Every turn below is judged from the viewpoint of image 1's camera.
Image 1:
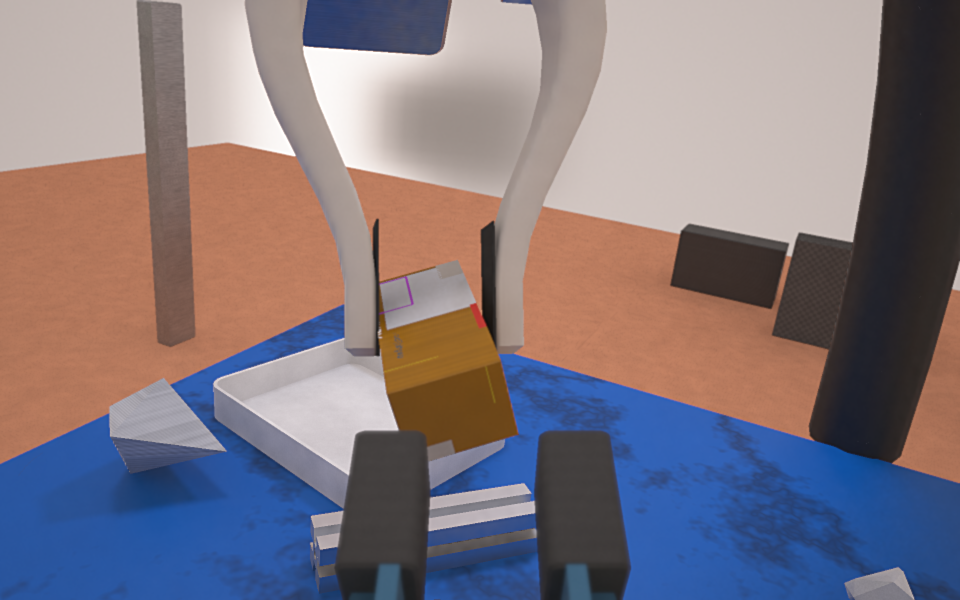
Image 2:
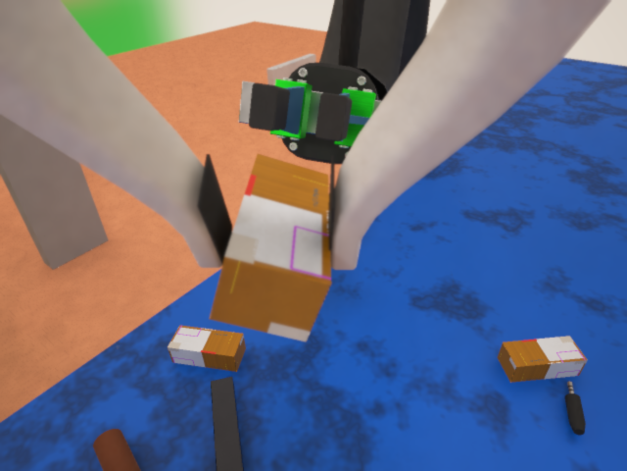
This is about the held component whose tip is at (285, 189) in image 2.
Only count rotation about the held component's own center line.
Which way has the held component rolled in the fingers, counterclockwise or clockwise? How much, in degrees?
counterclockwise, 17.1 deg
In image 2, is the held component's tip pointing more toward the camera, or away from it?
away
